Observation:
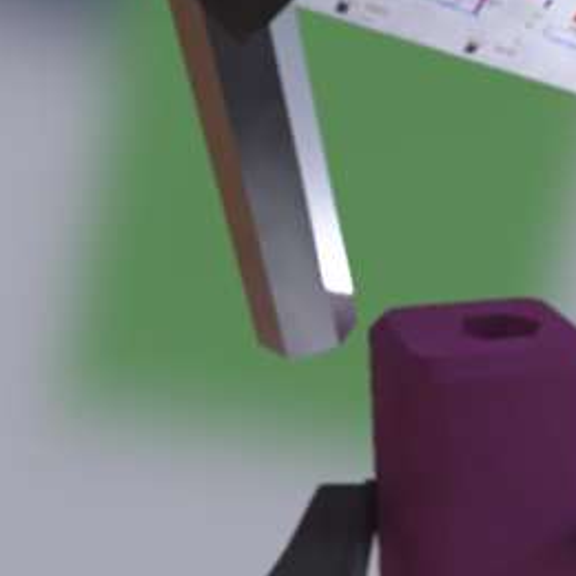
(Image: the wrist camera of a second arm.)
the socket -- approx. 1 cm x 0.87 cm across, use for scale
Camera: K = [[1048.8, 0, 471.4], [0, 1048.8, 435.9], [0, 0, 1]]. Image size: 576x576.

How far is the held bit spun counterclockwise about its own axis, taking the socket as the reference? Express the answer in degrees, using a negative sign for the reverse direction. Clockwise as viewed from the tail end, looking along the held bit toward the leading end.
-2
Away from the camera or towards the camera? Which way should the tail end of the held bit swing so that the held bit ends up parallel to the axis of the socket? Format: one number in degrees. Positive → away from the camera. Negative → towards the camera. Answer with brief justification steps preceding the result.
If it were straight, the held bit would be seen about 73° from end-on
It's seen about 63° from end-on
Its tail end leans 73 - 63 = 10° towards the camera, so its leading end points away from the camera
So: 10
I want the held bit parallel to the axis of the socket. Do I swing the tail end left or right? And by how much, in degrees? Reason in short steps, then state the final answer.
Leading end at [309, 338]
20 mm back along its center line: [262, 135]
If it were straight, that would be at [295, 124]
The difference has a component of 28.9 px left
At about 11.5 px/mm, that's 28.9 / 11.5 = 2.5 mm
Its tail end leans asin(2.5 / 20) = 7° that way, so its leading end points right
So: Right, 7 deg
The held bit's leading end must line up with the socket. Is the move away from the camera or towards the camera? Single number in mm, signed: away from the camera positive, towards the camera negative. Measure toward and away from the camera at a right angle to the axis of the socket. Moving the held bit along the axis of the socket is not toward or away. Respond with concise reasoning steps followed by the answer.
Leading end at [309, 338], socket at [497, 326]
Gap along the axis ≈ 1.1 mm
Pushed straight in, it lands at [310, 349]
Its miss has a component of 18.6 px towards the camera
Scale that way ≈ 3.02 px/mm
Offset = 18.6 / 3.02 = 6.2 mm
So: 6.2
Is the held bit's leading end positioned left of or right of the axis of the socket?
Left
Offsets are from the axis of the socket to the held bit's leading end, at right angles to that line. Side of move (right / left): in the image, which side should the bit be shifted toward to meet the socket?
Right
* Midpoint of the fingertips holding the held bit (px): [208, 22]
